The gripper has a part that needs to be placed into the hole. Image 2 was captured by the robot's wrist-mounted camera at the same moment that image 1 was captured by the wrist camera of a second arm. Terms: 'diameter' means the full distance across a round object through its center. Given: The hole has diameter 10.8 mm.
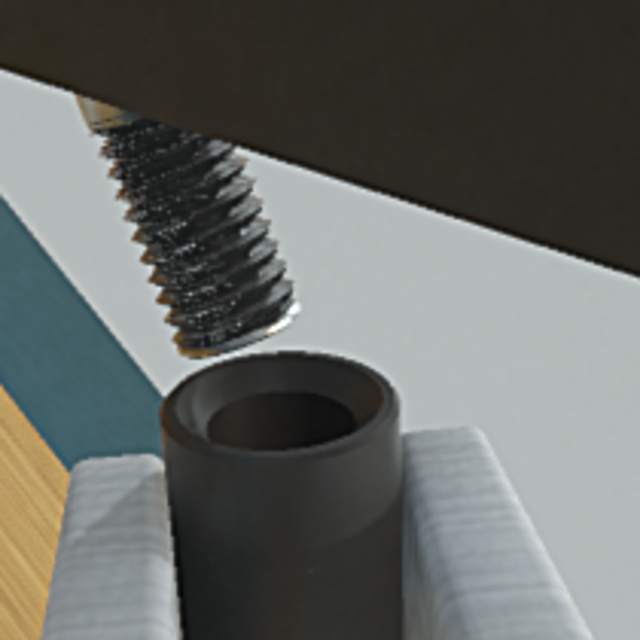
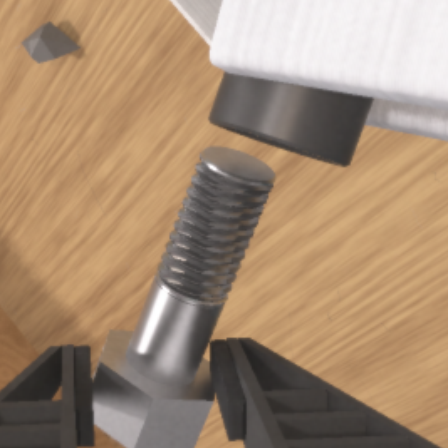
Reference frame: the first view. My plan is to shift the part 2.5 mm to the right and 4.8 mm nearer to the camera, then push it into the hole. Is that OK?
No. Swing the part's back end 17° to the right and 9° nearer to the camera, pivoting on its tip. Then make that move, and push it straight in.
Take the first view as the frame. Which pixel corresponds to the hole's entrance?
(279, 400)
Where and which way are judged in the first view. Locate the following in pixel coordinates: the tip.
(240, 332)
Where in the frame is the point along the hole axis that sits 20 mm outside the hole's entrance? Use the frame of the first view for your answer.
(264, 126)
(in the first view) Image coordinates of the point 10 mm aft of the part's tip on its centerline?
(191, 204)
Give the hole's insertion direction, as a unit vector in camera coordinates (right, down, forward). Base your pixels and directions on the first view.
[0.06, 0.88, 0.48]
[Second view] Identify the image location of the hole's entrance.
(277, 144)
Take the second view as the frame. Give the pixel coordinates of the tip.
(239, 162)
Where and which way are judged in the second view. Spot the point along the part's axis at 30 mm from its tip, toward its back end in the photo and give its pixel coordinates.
(160, 363)
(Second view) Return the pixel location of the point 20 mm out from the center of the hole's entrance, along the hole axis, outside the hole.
(220, 304)
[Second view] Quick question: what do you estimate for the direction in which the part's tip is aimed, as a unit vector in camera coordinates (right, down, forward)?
[0.28, -0.85, -0.44]
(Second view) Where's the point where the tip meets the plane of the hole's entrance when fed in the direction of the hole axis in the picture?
(248, 136)
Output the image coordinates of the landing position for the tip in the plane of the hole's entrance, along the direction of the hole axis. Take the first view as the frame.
(243, 373)
